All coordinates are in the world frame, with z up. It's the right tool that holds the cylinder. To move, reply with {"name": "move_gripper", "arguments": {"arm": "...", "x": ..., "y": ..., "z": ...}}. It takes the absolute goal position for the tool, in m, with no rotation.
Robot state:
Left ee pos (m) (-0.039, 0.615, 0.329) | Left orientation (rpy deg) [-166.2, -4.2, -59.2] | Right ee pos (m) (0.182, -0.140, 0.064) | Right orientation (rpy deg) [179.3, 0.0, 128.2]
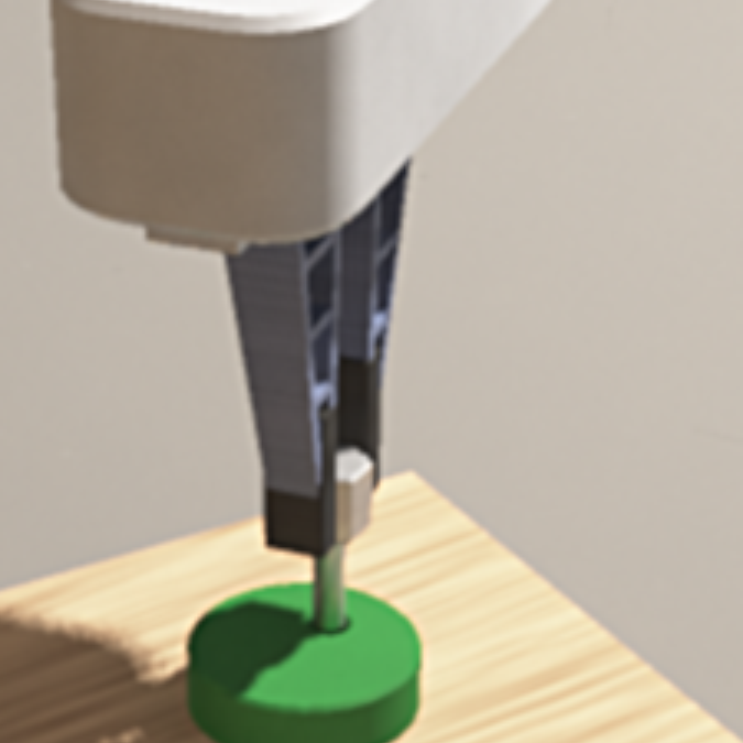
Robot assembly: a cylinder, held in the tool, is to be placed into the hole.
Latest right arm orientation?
[179.3, 0.0, 128.2]
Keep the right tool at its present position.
{"name": "move_gripper", "arguments": {"arm": "right", "x": 0.182, "y": -0.140, "z": 0.064}}
